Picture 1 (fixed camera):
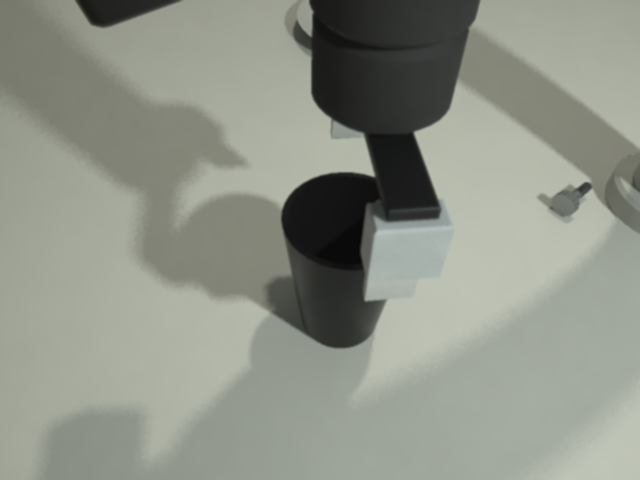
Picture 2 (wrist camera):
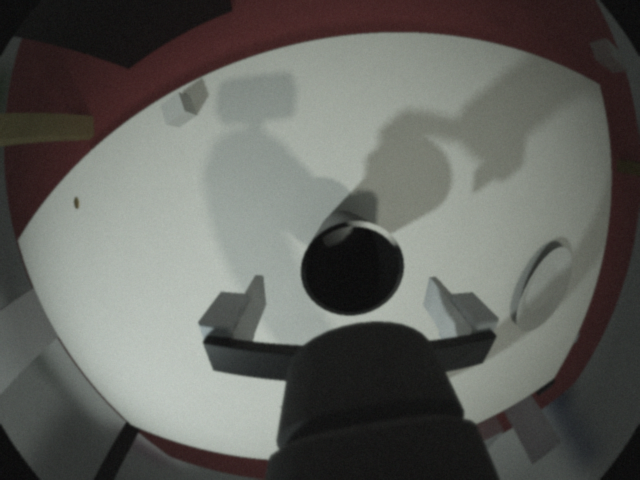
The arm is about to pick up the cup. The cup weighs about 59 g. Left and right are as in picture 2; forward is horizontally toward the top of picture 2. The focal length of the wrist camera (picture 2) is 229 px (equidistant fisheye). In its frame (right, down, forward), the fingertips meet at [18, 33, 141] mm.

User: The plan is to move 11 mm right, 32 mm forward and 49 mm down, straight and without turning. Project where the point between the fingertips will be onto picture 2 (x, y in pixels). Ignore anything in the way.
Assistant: [358, 224]

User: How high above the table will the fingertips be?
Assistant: 56 mm

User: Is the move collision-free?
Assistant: Yes
